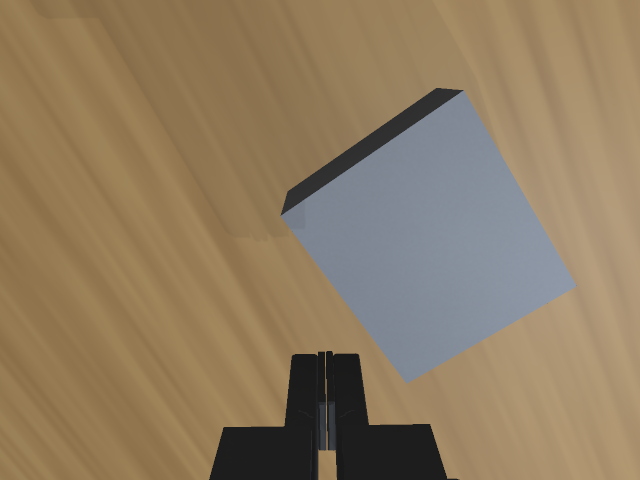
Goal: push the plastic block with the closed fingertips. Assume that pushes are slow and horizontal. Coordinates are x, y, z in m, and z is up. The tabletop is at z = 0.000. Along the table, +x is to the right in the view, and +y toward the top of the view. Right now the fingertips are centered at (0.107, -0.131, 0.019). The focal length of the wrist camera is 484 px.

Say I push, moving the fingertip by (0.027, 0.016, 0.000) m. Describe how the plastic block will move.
It slides, and turns counterclockwise by about 30° (seen from above).
